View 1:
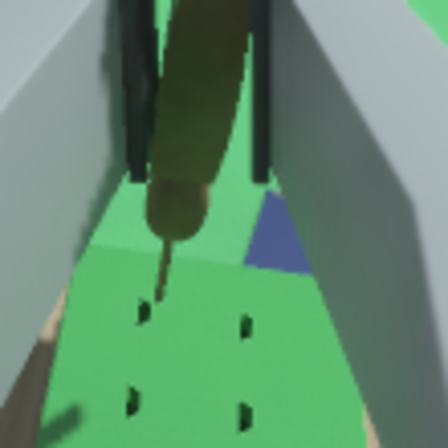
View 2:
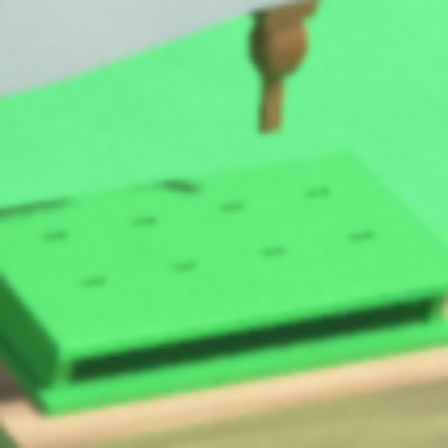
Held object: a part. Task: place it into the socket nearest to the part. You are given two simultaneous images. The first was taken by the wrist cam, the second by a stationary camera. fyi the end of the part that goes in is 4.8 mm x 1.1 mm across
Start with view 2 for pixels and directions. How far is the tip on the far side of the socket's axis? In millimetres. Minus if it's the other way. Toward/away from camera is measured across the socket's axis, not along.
1.4
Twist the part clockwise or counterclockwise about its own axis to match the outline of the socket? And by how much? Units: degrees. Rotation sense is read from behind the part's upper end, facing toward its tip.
Hard to tell from this view: somewhere between 5 deg clockwise and 26 deg counterclockwise. I'd look again from closer, or from another side.
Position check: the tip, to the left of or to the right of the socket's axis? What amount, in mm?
3.6 mm right
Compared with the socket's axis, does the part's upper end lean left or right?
left
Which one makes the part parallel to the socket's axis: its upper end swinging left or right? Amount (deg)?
7 deg right
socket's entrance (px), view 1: [133, 402]
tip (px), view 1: [159, 290]
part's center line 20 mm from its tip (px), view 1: [180, 179]
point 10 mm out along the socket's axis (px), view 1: [144, 344]
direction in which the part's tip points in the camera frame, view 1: [-0.16, 0.81, 0.57]
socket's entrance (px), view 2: [231, 207]
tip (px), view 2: [271, 131]
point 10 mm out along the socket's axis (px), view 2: [242, 159]
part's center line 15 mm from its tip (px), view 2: [276, 59]
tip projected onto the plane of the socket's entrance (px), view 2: [253, 206]
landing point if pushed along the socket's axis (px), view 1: [143, 382]
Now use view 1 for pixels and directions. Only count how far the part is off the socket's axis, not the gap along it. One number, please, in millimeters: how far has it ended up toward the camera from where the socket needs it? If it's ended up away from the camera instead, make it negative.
-3.8 mm
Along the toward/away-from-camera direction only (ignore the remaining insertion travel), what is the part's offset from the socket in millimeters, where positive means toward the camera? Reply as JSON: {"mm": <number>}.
{"mm": -3.8}
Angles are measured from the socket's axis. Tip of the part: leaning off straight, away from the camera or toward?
Away
